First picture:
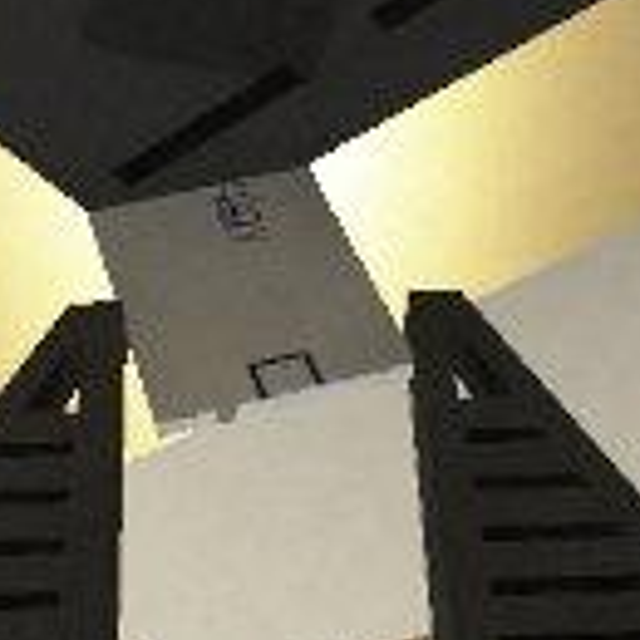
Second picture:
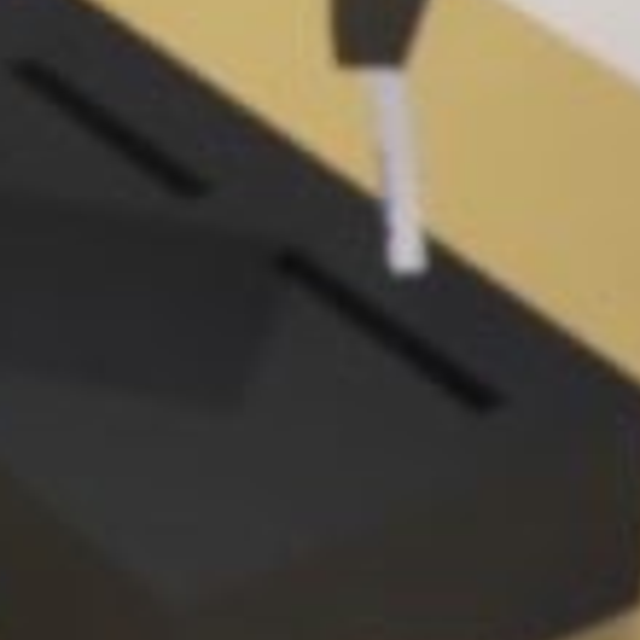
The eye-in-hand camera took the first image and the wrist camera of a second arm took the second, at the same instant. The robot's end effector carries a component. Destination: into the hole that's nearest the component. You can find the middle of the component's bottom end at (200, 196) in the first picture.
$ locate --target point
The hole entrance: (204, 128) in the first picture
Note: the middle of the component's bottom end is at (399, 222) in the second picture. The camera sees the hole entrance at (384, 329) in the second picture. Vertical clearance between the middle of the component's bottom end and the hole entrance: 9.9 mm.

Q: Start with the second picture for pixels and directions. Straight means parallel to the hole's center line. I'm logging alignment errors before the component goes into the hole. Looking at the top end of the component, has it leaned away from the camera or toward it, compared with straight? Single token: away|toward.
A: away

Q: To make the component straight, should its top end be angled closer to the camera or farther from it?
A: It should be angled closer to the camera.

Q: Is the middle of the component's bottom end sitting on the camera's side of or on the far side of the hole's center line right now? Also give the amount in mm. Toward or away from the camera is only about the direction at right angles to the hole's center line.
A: camera's side, 0.4 mm

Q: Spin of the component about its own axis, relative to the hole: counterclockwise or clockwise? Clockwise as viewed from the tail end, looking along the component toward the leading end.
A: clockwise

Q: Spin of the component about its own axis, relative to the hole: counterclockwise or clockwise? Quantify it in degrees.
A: clockwise, 36°
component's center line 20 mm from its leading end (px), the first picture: (252, 315)
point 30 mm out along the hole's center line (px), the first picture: (203, 345)
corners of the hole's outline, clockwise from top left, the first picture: (109, 172), (287, 62), (306, 80), (128, 188)
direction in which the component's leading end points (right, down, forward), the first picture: [-0.27, -0.67, 0.69]
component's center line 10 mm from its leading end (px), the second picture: (385, 94)
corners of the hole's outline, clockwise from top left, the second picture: (264, 259), (297, 247), (511, 402), (477, 415)
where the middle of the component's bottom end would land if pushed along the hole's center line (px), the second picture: (389, 332)
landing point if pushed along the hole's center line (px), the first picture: (200, 130)

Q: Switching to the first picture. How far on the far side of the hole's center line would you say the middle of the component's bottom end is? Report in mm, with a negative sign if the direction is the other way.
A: 0.3
